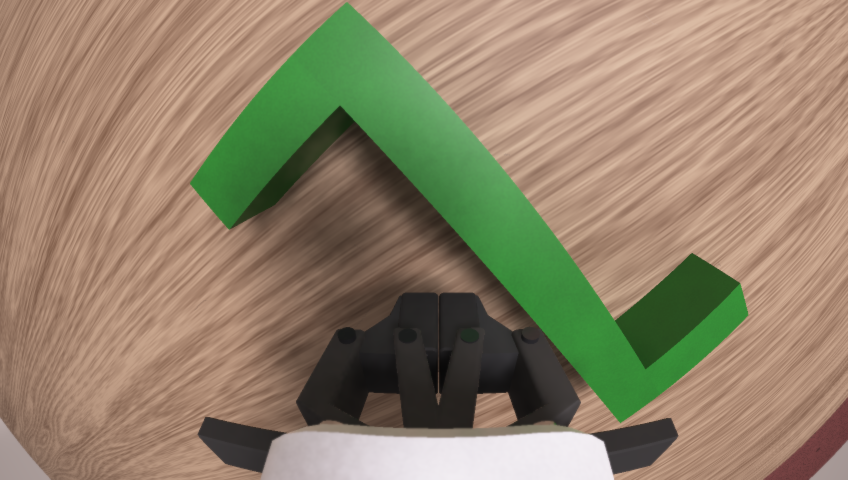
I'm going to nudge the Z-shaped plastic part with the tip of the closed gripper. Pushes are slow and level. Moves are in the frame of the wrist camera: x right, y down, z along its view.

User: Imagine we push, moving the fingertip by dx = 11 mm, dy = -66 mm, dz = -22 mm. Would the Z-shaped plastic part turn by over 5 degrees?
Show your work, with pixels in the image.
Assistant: The push goes from [438, 317] to [485, 70].
In the image, it goes mostly up.
The center of mass is at [518, 244]. Projected to the push's height, it's at [526, 256].
The push's line passes left of the center of mass.
Pushing up, left of the center of mass, turns it clockwise.
Answer: Yes.
